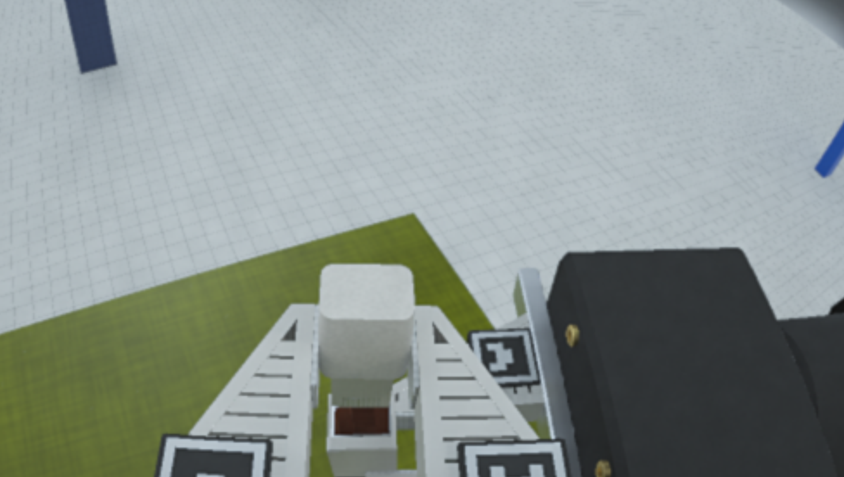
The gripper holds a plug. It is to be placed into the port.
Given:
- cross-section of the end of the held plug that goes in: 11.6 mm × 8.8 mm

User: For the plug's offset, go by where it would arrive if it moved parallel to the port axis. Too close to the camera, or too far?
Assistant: Too far.
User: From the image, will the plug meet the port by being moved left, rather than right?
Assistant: Yes
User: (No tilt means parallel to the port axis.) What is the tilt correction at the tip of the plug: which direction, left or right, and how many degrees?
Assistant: Right, 6°
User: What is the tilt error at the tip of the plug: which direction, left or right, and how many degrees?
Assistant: Left, 6°
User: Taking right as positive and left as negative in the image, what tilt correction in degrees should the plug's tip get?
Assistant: 6°
